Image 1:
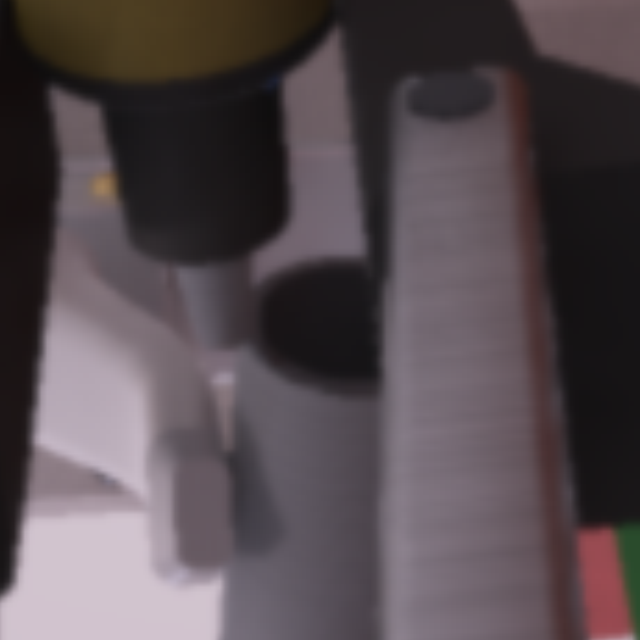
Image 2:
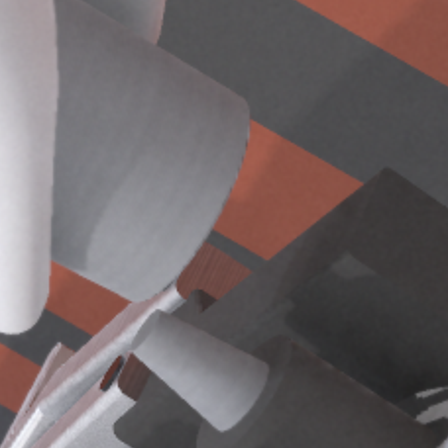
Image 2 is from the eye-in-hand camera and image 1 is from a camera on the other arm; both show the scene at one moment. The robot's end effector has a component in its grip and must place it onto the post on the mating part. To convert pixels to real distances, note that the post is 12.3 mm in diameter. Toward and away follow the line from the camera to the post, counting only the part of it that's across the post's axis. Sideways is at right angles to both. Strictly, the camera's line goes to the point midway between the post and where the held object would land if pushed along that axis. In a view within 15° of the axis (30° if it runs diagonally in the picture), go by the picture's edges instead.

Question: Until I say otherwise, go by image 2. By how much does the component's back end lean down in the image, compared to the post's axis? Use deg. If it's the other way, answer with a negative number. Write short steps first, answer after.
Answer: Leading end at (185, 202)
10 mm back along its center line: (66, 136)
If it were straight, that would be at (73, 120)
The difference has a component of 18.0 px down in the image
At about 14.95 px/mm, that's 18.0 / 14.95 = 1.2 mm
Its back end leans asin(1.2 / 10) = 7° that way, so its leading end points up in the image
Answer: +7
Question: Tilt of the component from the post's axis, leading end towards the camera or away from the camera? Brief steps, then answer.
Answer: If it were straight, the component would be seen about 79° from end-on
It's seen about 72° from end-on
Its back end leans 79 - 72 = 7° towards the camera, so its leading end points away from the camera
Answer: Away
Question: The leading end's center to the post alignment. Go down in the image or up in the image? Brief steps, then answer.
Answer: Leading end at (185, 202), post at (145, 330)
Gap along the axis ≈ 2.5 mm
Pushed straight on, it lands at (212, 222)
Its miss has a component of 127.1 px up in the image
Scale that way ≈ 14.05 px/mm
Offset = 127.1 / 14.05 = 9.0 mm
Answer: Down
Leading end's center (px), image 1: (354, 321)
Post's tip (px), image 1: (225, 335)
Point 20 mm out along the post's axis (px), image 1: (258, 575)
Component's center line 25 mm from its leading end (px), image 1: (331, 609)
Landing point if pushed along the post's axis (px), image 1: (350, 290)
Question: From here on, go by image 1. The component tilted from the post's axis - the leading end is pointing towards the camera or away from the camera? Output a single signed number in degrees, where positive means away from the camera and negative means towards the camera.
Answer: -2
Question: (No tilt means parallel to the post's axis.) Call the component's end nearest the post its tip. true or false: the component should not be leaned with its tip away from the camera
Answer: false
